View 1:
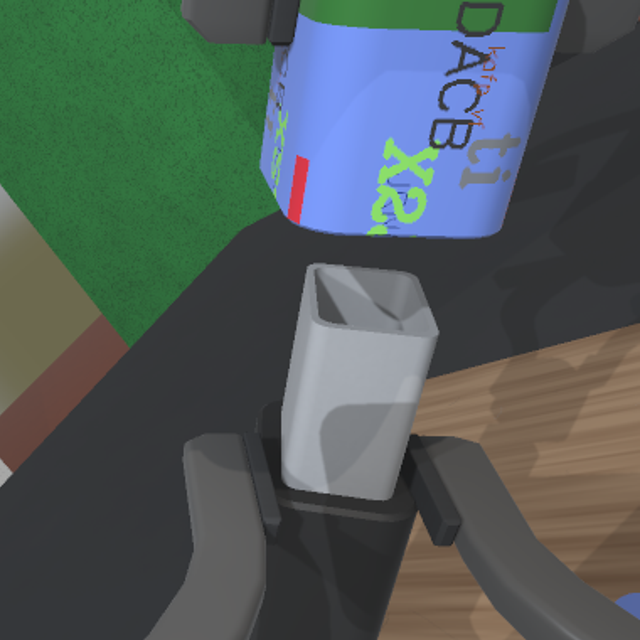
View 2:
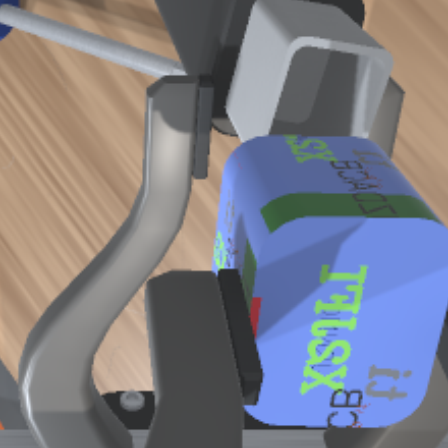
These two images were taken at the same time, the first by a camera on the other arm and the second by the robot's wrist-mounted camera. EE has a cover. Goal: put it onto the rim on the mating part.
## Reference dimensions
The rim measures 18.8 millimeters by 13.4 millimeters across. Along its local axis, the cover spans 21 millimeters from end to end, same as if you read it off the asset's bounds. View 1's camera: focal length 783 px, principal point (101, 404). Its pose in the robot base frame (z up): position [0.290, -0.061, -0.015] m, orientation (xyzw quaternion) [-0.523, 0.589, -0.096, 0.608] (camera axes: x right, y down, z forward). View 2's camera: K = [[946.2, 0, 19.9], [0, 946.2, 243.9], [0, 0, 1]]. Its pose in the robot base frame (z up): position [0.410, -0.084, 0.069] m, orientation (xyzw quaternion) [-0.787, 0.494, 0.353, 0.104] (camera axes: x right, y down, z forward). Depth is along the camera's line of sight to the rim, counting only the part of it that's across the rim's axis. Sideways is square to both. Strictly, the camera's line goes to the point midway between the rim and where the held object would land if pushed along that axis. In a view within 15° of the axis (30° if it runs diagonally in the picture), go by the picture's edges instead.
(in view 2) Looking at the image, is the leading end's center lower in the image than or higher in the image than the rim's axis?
Lower
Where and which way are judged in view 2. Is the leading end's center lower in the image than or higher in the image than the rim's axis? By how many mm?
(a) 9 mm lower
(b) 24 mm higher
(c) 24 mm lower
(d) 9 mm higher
a
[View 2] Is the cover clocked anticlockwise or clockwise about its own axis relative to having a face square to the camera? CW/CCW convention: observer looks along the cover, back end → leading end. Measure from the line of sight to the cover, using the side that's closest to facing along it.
Clockwise
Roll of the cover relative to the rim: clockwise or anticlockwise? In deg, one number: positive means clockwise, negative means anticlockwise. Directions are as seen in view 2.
-9
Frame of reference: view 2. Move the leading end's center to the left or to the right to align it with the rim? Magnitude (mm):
5 mm right
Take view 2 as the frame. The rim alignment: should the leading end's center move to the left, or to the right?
Right
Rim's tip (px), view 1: (367, 297)
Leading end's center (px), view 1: (368, 194)
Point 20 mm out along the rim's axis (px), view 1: (408, 117)
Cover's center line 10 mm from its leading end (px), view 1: (390, 84)
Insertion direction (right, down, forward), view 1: [-0.03, 0.85, 0.53]
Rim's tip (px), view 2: (321, 114)
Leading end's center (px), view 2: (295, 231)
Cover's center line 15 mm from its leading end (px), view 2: (328, 296)
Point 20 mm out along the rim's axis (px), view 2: (369, 178)
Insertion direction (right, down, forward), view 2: [0.02, -0.46, 0.89]
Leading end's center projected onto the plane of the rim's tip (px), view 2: (269, 181)
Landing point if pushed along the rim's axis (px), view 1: (339, 331)
